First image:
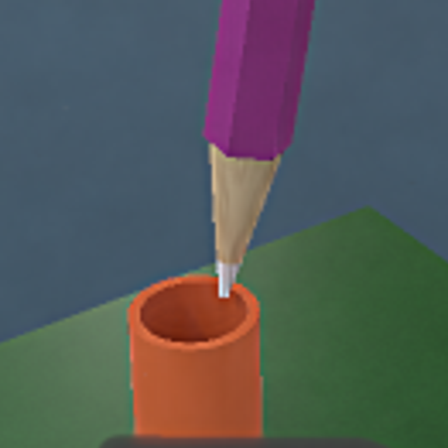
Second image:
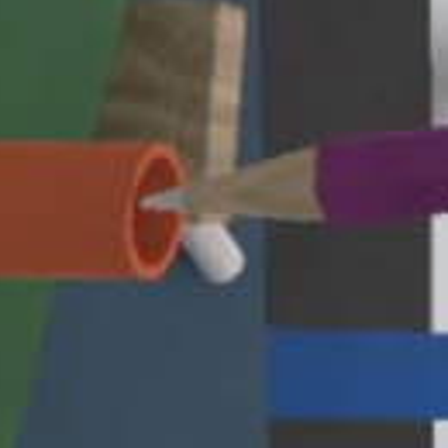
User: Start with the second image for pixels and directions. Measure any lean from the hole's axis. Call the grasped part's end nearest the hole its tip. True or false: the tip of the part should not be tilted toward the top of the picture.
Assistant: False
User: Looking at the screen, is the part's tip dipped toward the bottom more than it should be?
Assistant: Yes
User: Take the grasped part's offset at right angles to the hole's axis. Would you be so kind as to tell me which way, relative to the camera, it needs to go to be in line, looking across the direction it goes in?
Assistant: Away from the camera
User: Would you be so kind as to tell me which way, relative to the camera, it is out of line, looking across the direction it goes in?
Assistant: Toward the camera
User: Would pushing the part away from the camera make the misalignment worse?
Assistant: No
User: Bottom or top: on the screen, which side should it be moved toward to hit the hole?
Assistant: bottom
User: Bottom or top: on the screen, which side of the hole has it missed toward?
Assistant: top
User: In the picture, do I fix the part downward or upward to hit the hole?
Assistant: Fix it downward in the picture.
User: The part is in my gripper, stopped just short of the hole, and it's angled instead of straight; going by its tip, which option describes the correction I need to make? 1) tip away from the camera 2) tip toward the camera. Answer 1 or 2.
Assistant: 2
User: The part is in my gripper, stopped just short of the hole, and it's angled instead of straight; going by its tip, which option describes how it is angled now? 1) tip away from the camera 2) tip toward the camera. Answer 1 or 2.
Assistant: 1
